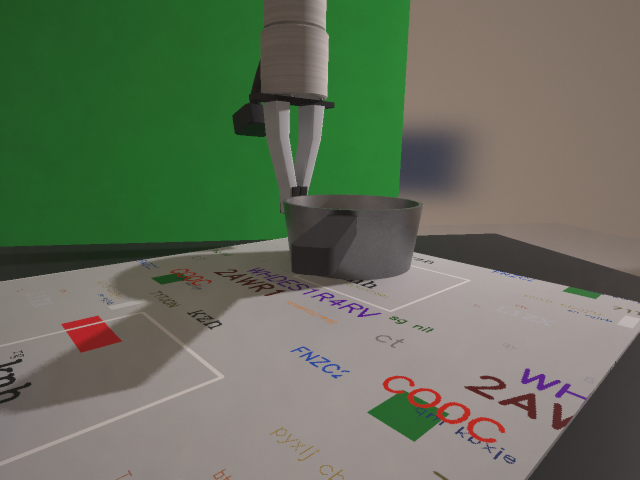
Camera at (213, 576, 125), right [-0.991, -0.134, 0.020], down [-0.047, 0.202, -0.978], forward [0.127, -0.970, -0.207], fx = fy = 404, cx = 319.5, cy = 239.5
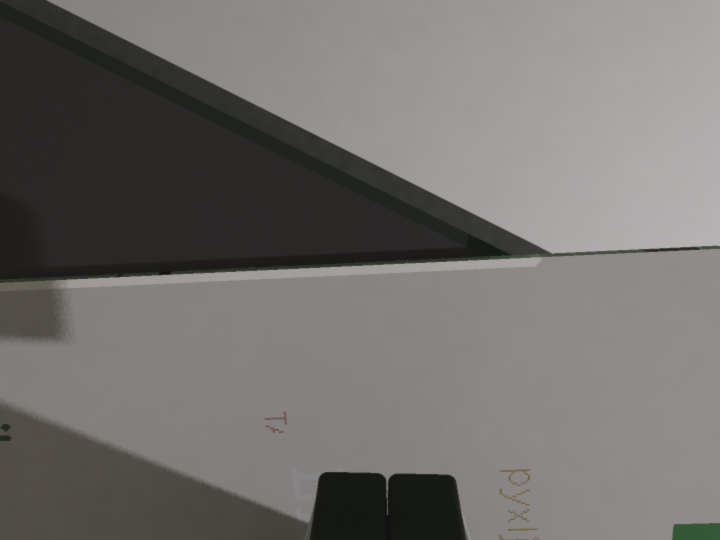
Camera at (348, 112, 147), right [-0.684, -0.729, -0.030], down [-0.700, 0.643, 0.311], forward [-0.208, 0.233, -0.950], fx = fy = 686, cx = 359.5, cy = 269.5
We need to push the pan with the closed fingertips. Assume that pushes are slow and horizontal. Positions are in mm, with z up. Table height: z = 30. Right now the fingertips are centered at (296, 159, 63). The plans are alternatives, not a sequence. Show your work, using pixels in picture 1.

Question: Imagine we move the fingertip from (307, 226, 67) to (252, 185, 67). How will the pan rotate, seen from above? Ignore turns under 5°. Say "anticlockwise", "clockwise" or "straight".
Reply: Center of mass: (349, 240)
Path: (266, 219) to (332, 215)
Looking along the push, its line passes 47 mm left of the center of mass.
Pushing on the left turns it clockwise.
Answer: clockwise

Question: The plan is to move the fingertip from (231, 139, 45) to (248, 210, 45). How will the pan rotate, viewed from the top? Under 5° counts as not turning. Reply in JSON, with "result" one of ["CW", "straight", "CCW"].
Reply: Center of mass: (349, 240)
Path: (355, 230) to (333, 242)
Looking along the push, its line passes 20 mm right of the center of mass.
Pushing on the right turns it counterclockwise.
Answer: {"result": "CCW"}

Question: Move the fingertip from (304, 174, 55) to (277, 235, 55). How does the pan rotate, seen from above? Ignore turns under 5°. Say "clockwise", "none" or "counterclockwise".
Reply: Center of mass: (349, 240)
Path: (282, 222) to (297, 235)
Looking along the push, its line passes 45 mm right of the center of mass.
Pushing on the right turns it counterclockwise.
Answer: counterclockwise
